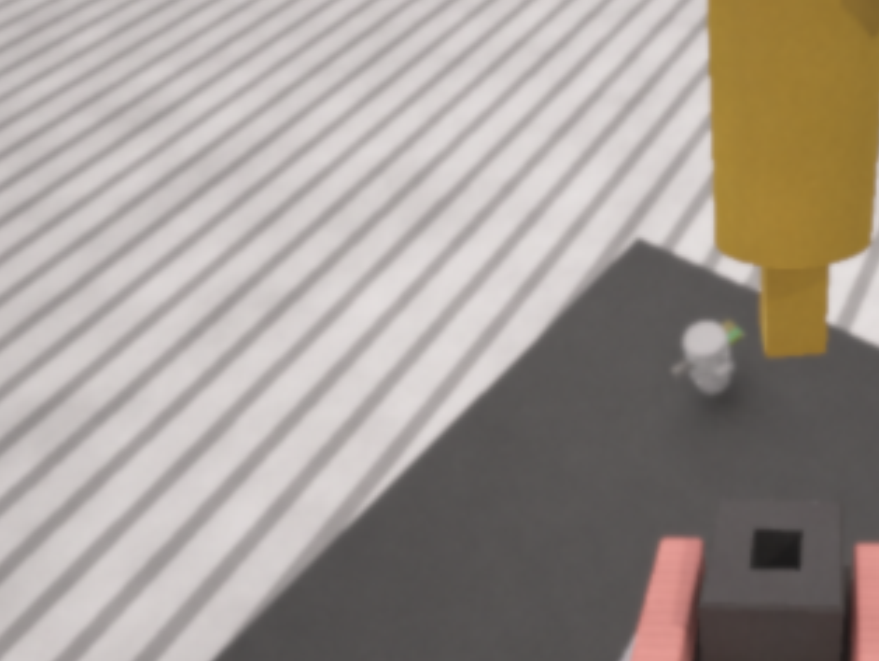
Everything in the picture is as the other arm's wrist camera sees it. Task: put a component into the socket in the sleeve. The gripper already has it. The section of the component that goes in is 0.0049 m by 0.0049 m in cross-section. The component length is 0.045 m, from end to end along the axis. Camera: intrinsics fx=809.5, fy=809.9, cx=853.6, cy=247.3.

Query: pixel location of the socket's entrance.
(776, 548)
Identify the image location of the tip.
(792, 338)
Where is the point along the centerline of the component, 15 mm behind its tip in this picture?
(795, 173)
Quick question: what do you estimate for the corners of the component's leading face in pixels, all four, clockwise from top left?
(759, 323), (816, 319), (825, 354), (765, 358)
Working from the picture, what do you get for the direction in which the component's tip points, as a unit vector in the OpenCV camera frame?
[-0.06, 0.86, 0.51]
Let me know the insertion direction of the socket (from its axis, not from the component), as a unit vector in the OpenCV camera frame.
[-0.06, 0.88, 0.48]
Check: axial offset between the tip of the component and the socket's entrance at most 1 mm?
No
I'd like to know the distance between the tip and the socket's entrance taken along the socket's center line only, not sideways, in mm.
28 mm
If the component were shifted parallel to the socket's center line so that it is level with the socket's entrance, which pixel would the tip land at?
(785, 572)
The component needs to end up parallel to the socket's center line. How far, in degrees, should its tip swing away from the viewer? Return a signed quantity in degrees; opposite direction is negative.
-1.6
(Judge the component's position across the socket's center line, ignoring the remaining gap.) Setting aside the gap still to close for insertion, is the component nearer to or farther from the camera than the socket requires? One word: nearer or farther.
nearer
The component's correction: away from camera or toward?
Away from the camera.
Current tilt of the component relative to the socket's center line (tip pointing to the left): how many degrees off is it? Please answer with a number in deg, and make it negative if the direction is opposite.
-0.1
